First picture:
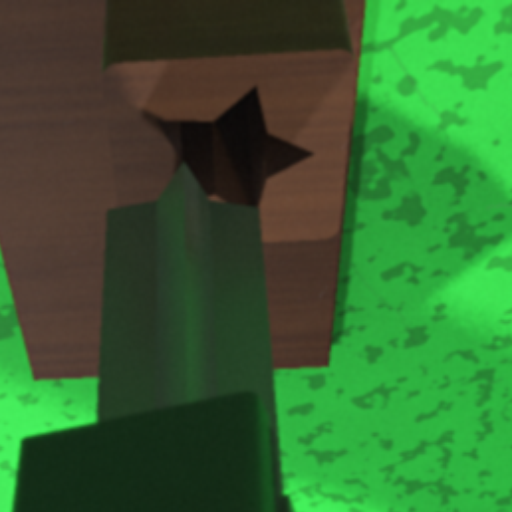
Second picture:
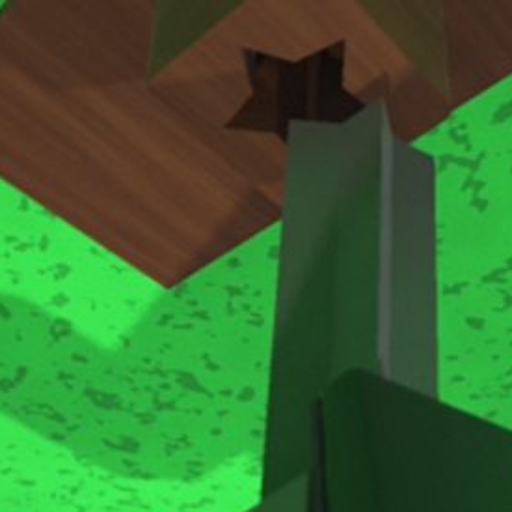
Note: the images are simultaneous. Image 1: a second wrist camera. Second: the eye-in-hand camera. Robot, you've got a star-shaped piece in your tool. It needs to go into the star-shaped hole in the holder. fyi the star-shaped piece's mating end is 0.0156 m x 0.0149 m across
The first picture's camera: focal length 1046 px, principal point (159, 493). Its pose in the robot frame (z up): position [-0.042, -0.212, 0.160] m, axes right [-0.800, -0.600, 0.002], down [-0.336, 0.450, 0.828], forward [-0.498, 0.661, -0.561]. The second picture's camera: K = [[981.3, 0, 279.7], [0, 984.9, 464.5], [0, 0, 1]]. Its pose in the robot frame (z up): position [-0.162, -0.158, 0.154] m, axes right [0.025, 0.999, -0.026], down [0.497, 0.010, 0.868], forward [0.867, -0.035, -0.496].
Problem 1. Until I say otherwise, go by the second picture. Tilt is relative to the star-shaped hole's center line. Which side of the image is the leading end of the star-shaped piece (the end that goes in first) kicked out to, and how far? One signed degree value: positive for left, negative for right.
-2.1°

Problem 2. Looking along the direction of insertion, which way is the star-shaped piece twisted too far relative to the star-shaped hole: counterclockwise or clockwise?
counterclockwise

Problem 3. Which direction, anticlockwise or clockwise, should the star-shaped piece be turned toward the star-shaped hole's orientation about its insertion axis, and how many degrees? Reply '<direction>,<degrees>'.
clockwise,14.9

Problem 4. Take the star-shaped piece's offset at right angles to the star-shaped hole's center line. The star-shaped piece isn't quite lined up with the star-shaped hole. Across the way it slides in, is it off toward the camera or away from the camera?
away

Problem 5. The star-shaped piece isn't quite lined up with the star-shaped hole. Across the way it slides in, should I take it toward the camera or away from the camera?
toward

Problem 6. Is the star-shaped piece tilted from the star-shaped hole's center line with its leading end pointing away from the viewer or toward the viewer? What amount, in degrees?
toward, 1.9°

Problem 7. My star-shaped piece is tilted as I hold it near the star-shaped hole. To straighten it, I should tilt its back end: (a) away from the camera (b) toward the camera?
b
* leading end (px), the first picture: (182, 226)
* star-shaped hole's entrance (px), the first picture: (228, 158)
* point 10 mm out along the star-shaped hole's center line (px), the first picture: (232, 224)
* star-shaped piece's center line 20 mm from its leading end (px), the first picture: (185, 365)
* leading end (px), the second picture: (355, 153)
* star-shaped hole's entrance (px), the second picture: (298, 101)
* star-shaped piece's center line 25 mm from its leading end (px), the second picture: (348, 353)
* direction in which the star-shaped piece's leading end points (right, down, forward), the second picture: [0.06, -0.88, 0.47]
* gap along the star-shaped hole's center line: 6.0 mm
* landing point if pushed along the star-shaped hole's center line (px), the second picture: (354, 113)
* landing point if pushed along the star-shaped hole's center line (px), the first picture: (182, 188)

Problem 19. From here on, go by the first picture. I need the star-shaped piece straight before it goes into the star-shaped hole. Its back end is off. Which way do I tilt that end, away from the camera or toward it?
Away from the camera.

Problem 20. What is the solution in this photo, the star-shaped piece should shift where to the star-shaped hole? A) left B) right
B

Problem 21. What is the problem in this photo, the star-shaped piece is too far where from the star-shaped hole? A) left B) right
A
